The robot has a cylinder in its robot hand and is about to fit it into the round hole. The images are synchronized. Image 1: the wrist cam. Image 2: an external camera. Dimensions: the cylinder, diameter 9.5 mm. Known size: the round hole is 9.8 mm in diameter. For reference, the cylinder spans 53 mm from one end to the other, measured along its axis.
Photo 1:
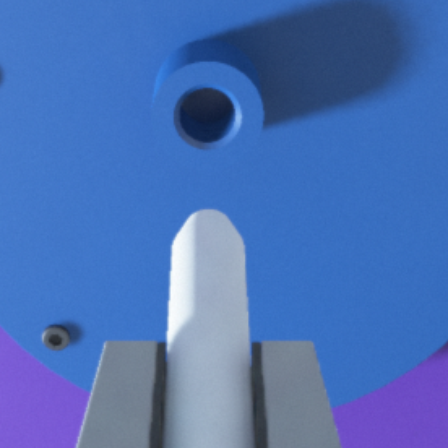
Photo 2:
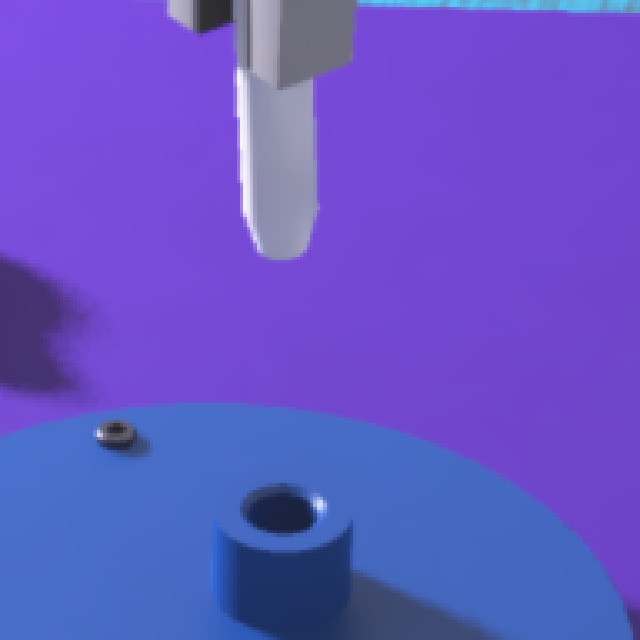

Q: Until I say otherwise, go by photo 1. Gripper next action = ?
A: Swing the cylinder's rear end 4° towards the camera, pivoting on its tip. Move the cylinder 1 mm towards the camera. Then guide it straight in.
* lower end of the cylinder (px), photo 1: [208, 230]
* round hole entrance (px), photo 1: [207, 117]
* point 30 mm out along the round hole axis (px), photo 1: [206, 185]
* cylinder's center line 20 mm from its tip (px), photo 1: [208, 309]
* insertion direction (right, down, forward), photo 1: [0.02, -0.52, 0.85]
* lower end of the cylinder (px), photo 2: [282, 245]
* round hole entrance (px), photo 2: [283, 509]
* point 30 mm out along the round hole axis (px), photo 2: [286, 326]
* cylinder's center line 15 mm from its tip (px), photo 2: [278, 149]
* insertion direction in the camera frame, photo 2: [-0.02, 0.78, 0.63]
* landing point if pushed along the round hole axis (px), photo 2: [277, 513]
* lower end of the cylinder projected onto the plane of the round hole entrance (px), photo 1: [209, 123]
